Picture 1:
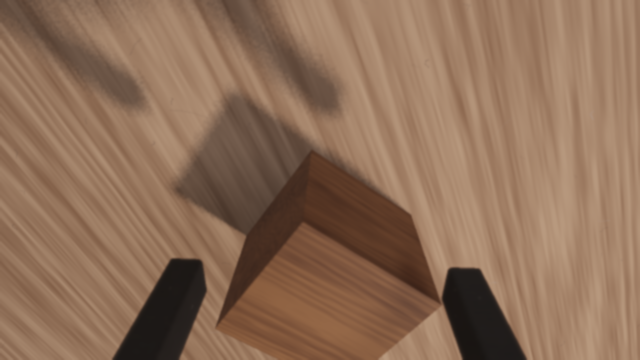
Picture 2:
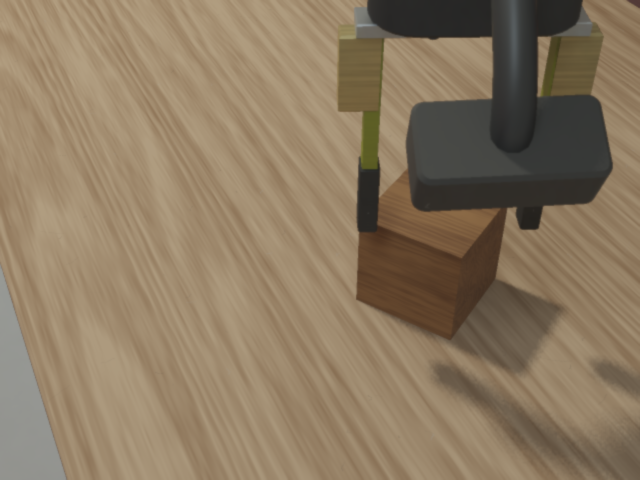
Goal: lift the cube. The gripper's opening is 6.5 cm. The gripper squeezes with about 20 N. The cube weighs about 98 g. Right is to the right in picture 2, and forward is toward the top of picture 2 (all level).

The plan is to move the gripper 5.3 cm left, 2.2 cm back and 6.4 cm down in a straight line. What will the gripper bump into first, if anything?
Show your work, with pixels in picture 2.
Path of the gripper's tip: (446, 223) to (330, 354)
Height above the table: 6.7 cm to 0.3 cm
After 3.4 cm, a finger hits the cube at (469, 247).
Answer: The cube
